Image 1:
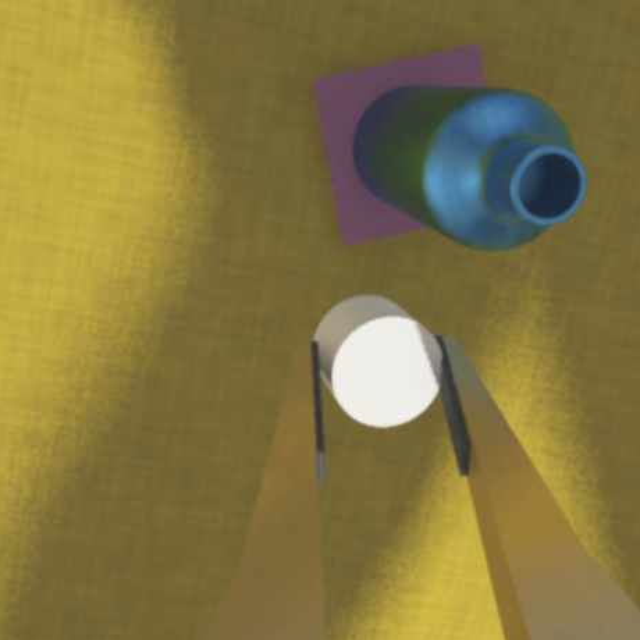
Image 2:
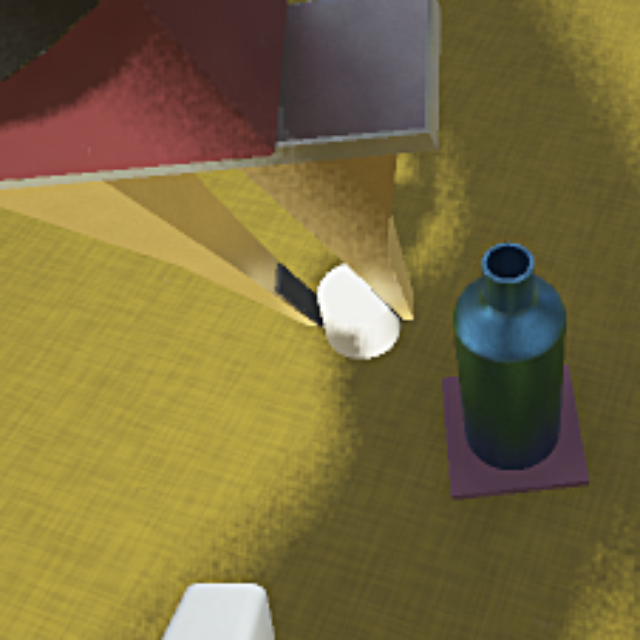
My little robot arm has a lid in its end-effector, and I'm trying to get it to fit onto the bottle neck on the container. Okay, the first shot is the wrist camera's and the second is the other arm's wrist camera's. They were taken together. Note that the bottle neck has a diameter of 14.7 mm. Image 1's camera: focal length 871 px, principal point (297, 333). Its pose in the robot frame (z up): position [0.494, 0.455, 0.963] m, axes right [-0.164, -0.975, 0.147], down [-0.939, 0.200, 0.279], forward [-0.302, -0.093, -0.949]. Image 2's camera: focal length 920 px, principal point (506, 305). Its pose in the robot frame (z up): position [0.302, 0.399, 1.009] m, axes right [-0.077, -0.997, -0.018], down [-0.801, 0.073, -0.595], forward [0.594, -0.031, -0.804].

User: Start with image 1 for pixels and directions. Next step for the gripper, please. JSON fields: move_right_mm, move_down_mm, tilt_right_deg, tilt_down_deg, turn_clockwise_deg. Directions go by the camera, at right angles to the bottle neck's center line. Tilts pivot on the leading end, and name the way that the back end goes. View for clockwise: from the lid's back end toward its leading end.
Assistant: {"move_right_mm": 35.1, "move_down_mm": -27.9, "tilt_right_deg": -2, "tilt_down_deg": 0, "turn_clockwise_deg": 0}

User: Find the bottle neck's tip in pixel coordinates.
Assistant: (549, 186)

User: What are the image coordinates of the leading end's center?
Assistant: (363, 345)

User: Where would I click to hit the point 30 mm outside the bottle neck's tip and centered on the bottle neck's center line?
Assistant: (633, 209)

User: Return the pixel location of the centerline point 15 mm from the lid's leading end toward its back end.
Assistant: (387, 371)

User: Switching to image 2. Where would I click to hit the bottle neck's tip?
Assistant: (507, 262)

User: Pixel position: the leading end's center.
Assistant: (363, 328)

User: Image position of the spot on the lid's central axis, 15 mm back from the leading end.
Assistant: (357, 293)

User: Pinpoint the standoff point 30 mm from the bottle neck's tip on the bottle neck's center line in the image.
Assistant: (505, 186)

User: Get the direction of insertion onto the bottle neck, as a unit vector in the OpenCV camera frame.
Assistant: [0.02, 0.59, 0.80]

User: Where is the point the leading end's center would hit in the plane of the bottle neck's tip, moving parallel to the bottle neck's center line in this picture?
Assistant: (365, 336)

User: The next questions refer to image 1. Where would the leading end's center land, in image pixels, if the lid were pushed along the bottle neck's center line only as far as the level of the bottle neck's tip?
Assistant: (359, 340)

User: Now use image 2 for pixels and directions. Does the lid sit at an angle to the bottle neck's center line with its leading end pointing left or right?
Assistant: left

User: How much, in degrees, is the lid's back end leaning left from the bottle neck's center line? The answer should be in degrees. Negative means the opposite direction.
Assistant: -2
